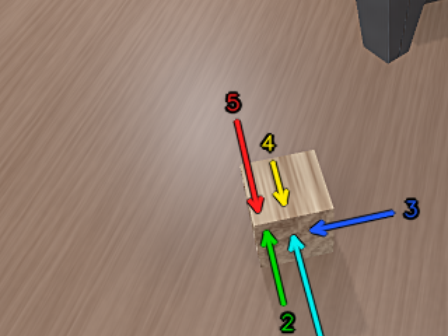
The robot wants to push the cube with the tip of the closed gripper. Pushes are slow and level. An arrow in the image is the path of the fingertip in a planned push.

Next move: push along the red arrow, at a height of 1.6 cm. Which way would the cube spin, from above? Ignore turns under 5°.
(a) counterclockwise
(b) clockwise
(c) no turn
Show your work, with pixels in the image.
The push goes from (237, 121) to (257, 210).
In the image, it goes mostly down.
The center of mass is at (287, 209).
The push's line passes left of the center of mass.
Pushing down, left of the center of mass, turns it counterclockwise.
Answer: a
